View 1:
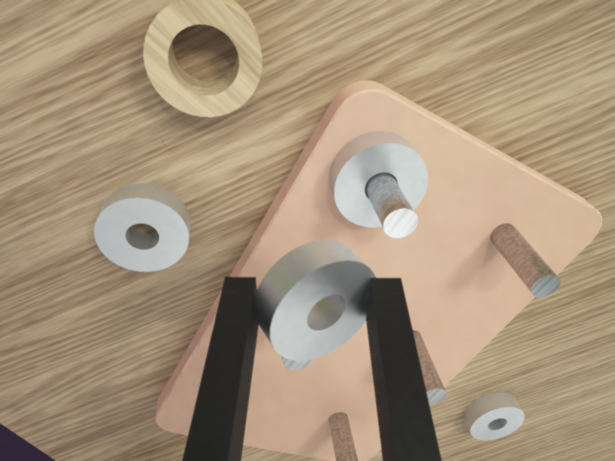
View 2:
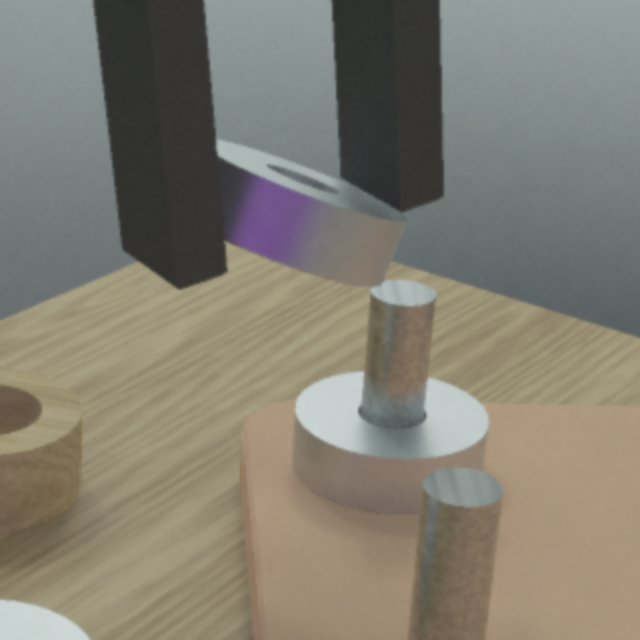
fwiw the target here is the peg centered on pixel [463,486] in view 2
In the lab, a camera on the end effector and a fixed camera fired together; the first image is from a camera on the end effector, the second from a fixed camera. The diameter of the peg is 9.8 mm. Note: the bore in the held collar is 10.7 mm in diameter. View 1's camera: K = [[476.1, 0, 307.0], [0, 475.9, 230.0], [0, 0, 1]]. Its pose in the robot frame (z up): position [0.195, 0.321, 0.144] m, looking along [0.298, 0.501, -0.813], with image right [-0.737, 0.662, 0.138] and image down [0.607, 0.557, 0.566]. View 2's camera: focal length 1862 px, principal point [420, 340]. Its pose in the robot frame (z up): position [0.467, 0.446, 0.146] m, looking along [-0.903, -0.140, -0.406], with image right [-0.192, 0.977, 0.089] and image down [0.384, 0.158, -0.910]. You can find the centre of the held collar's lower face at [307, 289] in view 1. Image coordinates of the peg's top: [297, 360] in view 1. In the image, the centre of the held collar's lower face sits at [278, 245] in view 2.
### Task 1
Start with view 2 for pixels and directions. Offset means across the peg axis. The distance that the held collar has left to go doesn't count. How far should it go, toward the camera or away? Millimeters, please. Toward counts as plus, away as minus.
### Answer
+36.1 mm
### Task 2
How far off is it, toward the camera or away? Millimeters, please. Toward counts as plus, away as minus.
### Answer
-36.1 mm
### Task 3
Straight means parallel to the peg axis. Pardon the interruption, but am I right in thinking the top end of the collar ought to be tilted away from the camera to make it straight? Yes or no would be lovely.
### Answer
No
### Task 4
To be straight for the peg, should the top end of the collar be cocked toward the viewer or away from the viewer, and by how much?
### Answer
Toward the viewer, 13.2°
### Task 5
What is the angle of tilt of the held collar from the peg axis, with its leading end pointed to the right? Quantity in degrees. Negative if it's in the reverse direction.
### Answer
-16.3
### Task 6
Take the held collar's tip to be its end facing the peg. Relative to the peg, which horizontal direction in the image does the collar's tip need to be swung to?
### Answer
Right
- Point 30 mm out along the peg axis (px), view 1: [310, 444]
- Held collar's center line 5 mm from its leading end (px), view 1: [317, 301]
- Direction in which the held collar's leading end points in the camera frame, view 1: [-0.48, -0.50, 0.72]
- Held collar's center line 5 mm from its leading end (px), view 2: [291, 210]
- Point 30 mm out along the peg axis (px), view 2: [489, 255]
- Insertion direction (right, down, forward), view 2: [-0.09, 0.91, 0.41]
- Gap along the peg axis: 14.9 mm
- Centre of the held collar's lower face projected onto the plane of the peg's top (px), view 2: [272, 345]
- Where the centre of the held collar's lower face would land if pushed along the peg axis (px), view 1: [300, 253]
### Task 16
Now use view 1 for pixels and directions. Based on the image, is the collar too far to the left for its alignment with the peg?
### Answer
No
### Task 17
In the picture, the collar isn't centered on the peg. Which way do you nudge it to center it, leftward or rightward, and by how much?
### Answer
Leftward, 6.4 mm
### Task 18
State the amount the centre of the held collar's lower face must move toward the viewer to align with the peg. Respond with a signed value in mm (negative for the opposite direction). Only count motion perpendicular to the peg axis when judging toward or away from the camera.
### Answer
-44.0
